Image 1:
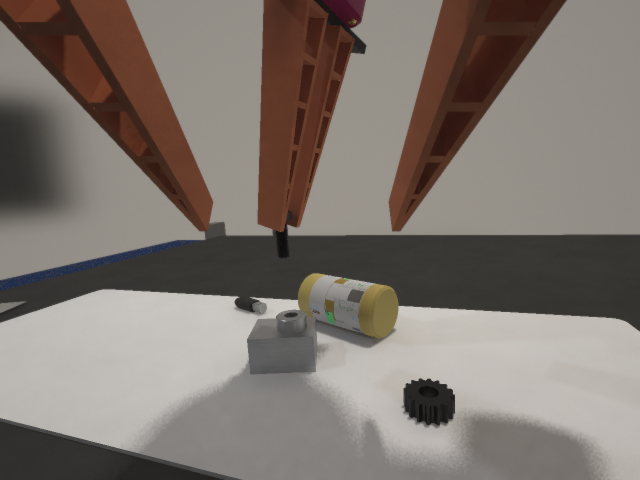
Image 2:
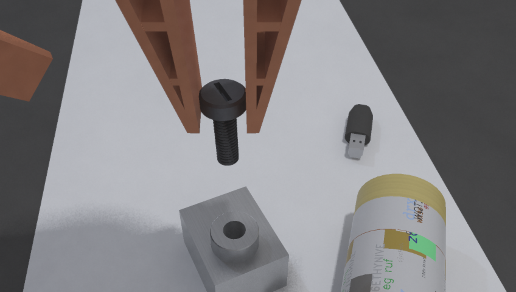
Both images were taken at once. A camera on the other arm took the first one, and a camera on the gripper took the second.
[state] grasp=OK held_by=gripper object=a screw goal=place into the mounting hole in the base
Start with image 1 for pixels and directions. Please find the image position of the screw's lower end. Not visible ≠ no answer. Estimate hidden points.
(283, 257)
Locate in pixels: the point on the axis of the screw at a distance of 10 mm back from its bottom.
(282, 242)
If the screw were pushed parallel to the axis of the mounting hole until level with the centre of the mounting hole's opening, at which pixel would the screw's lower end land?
(288, 315)
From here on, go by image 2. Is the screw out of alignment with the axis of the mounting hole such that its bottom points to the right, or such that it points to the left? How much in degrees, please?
1° right
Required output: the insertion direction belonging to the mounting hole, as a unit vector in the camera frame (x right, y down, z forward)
[0.00, 0.73, 0.69]
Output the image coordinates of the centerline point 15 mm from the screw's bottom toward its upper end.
(225, 126)
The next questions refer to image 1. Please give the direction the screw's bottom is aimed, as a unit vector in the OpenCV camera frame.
[0.07, 0.98, 0.17]
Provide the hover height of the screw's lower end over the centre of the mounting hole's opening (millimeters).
39.2
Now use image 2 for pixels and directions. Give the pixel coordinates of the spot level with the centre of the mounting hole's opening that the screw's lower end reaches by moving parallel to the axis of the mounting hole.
(231, 226)
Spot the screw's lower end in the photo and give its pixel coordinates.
(228, 158)
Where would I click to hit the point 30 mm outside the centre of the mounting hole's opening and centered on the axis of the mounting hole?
(232, 179)
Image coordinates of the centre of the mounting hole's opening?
(234, 229)
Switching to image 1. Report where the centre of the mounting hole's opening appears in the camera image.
(291, 314)
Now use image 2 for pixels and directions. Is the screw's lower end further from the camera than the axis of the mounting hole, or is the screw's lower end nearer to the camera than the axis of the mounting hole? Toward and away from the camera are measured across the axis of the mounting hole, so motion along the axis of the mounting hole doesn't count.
Further
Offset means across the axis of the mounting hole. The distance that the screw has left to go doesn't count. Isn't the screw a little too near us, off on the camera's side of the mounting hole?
No
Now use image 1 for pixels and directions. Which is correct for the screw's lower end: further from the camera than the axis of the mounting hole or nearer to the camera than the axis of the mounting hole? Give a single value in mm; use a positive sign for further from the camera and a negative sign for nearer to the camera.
-0.1
